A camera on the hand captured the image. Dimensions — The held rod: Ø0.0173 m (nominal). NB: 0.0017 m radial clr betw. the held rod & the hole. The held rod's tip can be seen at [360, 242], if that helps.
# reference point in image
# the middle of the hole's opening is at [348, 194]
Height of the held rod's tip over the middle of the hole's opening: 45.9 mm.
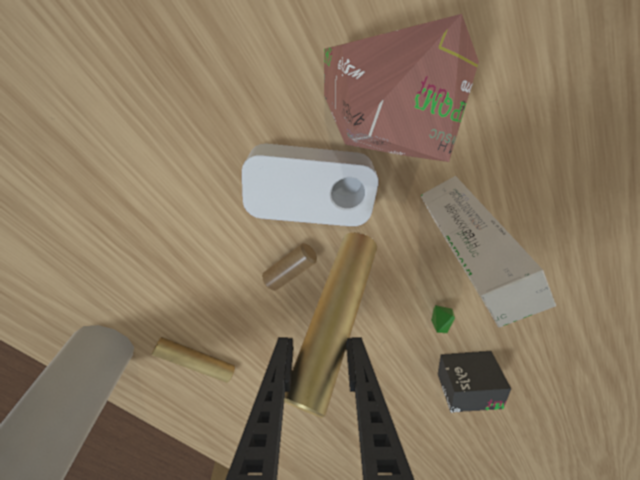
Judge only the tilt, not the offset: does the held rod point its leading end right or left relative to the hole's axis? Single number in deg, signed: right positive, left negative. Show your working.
Leading end at [360, 242]
50 mm back along its center line: [326, 340]
If it were straight, that would be at [375, 321]
The difference has a component of 54.5 px left
At about 2.63 px/mm, that's 54.5 / 2.63 = 20.7 mm
Its back end leans asin(20.7 / 50) = 24° that way, so its leading end points right
Answer: 24
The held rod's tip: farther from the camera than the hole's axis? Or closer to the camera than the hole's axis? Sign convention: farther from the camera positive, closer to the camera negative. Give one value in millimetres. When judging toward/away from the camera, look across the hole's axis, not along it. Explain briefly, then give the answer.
Leading end at [360, 242], hole at [348, 194]
Gap along the axis ≈ 45.9 mm
Pushed straight in, it lands at [352, 199]
Its miss has a component of 6.3 px farther from the camera
Scale that way ≈ 1.49 px/mm
Offset = 6.3 / 1.49 = 4.2 mm
Answer: 4.2
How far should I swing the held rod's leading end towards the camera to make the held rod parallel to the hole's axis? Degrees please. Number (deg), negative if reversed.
-19
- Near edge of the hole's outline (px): [345, 178]
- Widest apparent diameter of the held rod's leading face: 32 px
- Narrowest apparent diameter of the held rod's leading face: 17 px
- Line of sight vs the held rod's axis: 58 deg
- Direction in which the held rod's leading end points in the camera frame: [0.34, -0.79, 0.50]
